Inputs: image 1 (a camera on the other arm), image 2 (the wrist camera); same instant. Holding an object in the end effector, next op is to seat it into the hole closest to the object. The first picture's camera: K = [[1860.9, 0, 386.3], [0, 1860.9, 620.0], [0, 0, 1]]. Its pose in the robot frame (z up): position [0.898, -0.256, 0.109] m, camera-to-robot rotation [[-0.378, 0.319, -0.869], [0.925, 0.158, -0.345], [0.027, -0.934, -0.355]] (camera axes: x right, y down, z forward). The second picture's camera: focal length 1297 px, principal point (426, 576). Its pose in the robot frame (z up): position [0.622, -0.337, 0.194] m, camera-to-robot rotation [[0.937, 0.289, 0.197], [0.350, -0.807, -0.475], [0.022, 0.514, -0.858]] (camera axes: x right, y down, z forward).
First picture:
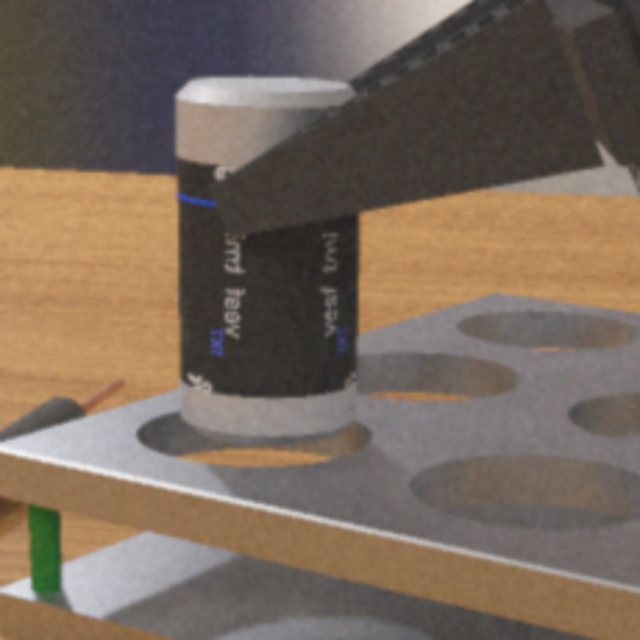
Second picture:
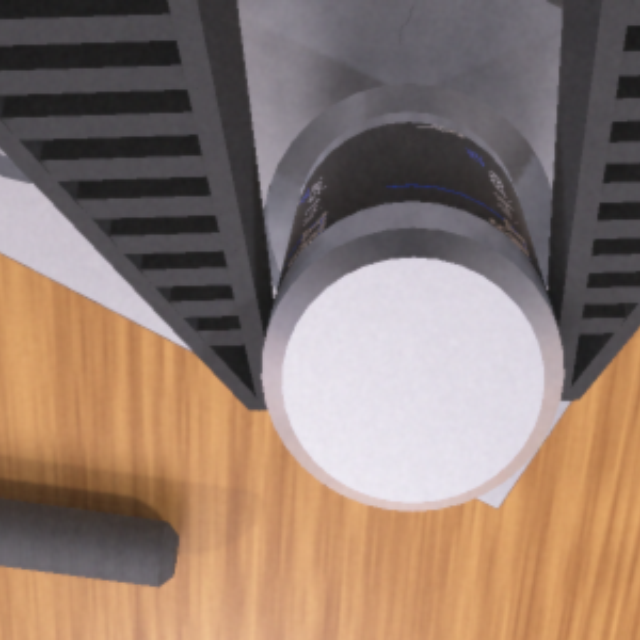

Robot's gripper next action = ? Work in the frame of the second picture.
It's lined up and straight, so slide it straight in.
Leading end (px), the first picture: (268, 425)
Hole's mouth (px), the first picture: (254, 433)
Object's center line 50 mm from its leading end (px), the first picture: (270, 98)
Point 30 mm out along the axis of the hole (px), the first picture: (254, 242)
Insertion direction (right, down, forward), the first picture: [-0.03, 0.93, 0.36]
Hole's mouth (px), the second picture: (410, 238)
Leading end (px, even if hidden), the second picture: (408, 224)
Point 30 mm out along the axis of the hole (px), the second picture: (413, 320)
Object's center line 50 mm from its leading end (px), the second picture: (413, 377)
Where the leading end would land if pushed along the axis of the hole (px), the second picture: (408, 221)
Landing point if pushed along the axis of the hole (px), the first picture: (268, 433)
